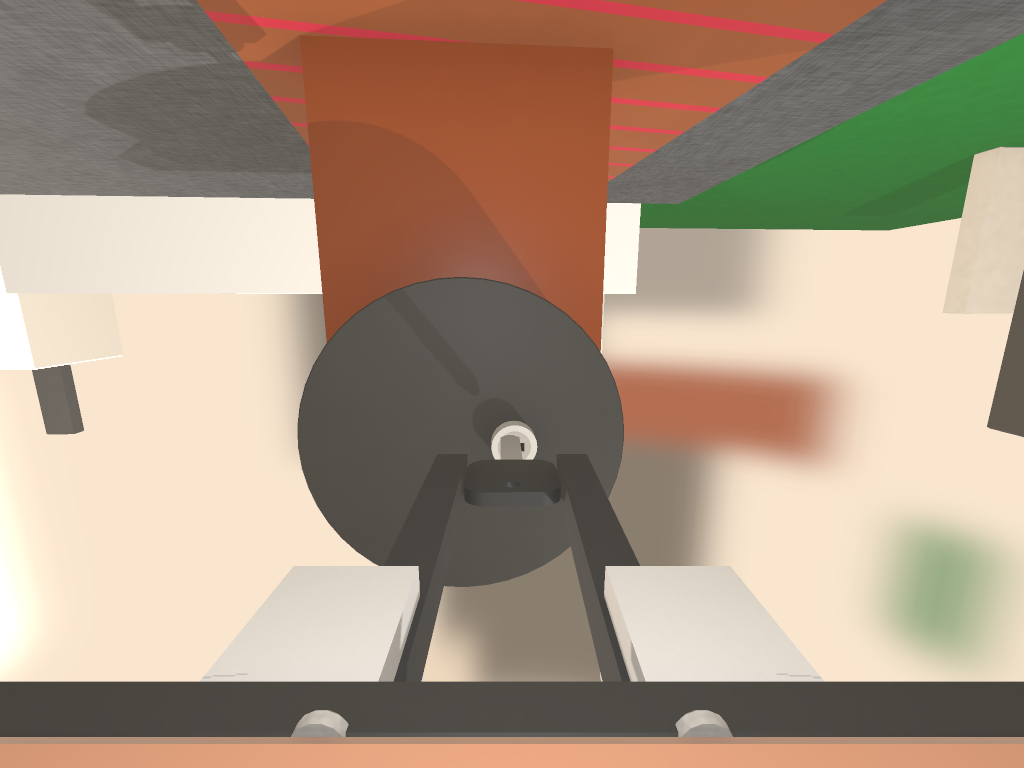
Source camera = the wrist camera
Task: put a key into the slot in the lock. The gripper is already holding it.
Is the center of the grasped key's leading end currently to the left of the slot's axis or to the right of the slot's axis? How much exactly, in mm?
Left, 1.1 mm
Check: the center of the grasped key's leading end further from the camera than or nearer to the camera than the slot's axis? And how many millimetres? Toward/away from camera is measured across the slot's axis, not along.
Nearer, 5.5 mm
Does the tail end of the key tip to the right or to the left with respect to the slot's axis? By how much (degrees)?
Left, 2 deg
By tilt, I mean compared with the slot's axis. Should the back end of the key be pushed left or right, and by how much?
Right, 2°
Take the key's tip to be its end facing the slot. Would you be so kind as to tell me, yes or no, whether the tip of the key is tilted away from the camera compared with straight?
Yes
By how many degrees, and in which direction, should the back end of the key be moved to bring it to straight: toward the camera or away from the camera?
4°, away from the camera
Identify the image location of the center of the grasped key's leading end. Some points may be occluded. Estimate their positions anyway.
(509, 438)
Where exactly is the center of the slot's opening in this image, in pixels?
(514, 447)
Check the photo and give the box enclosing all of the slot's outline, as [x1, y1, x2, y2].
[504, 443, 524, 451]
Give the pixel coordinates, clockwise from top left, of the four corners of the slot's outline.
(504, 443), (524, 443), (524, 451), (504, 451)
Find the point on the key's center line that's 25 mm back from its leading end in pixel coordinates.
(510, 458)
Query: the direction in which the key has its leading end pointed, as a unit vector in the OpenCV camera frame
[-0.02, -0.14, 0.99]
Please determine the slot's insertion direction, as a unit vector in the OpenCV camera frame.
[-0.07, -0.20, 0.98]
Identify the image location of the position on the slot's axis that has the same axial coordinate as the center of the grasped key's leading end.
(515, 451)
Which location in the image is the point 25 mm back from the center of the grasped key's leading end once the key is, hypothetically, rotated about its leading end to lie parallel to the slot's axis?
(514, 463)
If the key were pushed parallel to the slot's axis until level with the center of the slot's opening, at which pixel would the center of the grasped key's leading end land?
(509, 435)
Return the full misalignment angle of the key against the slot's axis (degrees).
5 deg
